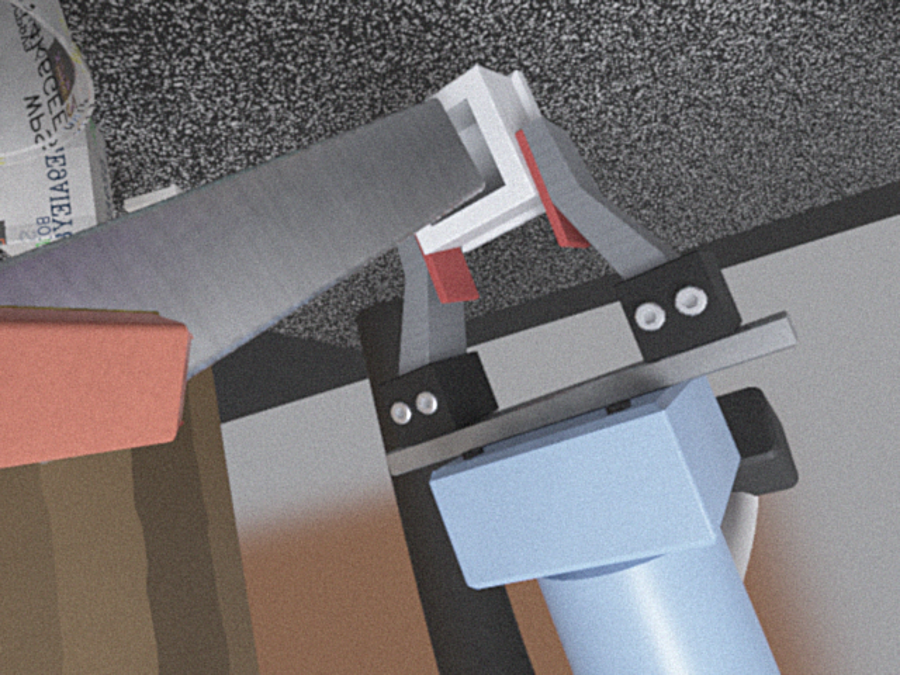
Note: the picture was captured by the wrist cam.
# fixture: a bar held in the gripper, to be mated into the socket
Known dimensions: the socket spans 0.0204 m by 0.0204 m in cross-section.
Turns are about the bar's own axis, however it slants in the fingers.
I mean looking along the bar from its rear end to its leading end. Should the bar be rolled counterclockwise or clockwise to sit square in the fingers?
Clockwise
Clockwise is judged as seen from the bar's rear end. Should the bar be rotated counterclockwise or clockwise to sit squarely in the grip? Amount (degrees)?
Clockwise, 28°
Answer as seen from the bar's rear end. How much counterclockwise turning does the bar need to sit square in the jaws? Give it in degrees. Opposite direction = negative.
-28
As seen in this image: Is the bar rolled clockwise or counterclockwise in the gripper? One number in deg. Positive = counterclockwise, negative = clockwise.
28
